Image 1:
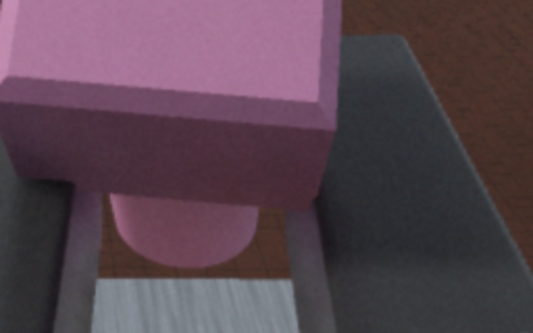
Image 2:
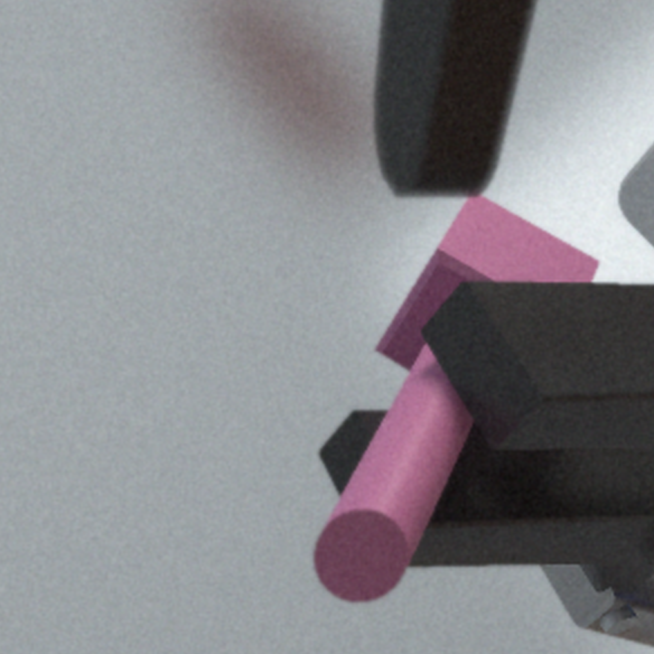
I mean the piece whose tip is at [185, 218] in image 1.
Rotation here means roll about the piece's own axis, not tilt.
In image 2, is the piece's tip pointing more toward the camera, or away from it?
Toward
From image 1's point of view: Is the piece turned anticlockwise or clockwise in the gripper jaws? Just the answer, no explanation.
Clockwise
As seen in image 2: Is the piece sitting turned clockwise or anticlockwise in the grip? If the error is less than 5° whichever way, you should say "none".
Anticlockwise
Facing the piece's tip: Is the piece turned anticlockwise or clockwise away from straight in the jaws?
Anticlockwise
